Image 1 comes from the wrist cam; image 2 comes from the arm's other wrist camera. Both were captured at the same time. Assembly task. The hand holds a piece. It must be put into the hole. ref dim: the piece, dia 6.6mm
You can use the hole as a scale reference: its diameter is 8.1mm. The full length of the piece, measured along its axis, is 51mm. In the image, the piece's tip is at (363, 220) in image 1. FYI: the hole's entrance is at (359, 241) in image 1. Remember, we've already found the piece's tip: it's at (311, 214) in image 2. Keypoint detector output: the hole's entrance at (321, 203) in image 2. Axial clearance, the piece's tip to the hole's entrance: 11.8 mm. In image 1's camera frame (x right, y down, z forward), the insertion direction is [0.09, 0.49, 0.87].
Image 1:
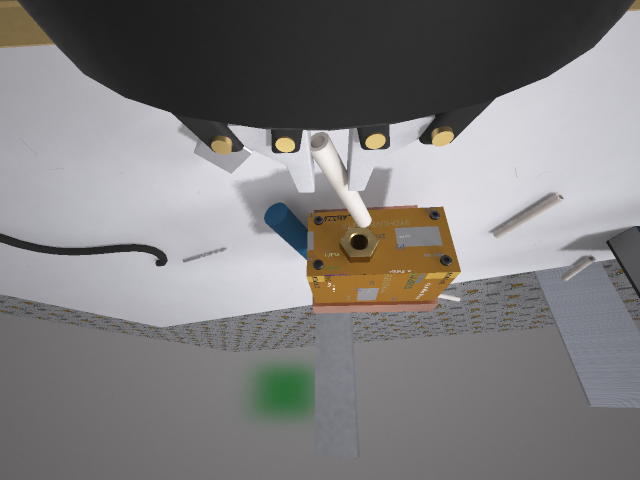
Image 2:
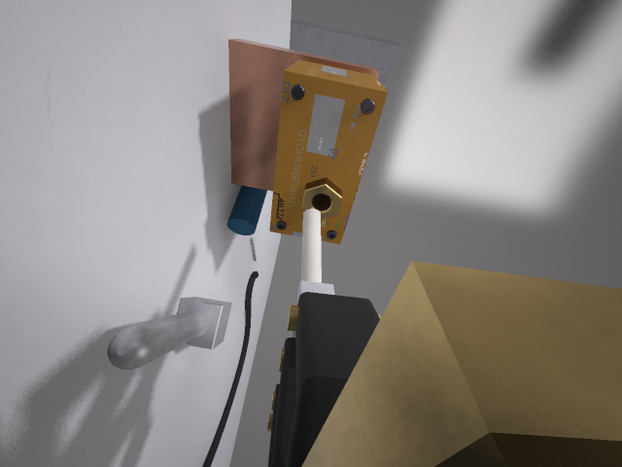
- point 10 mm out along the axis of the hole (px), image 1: (360, 229)
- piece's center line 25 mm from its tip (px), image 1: (346, 190)
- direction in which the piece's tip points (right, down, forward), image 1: [0.38, 0.35, 0.86]
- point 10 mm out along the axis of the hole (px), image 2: (320, 216)
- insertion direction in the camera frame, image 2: [0.08, -0.61, 0.79]
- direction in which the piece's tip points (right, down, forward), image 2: [0.01, -0.83, 0.56]
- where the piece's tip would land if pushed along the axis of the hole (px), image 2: (314, 198)
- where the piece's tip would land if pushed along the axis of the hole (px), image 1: (362, 234)

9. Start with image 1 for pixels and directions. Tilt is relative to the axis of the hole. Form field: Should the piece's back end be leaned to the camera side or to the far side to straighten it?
The back end should be leaned 10° to the far side.

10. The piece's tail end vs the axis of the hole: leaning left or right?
left

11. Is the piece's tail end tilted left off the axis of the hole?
yes

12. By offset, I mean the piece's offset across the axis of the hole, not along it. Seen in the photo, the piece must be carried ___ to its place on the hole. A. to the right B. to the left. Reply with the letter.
B

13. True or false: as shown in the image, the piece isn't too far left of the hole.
True

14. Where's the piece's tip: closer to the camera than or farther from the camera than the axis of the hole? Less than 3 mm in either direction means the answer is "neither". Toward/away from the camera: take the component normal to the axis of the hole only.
farther

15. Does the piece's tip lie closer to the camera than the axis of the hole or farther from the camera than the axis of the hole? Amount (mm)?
4 mm farther
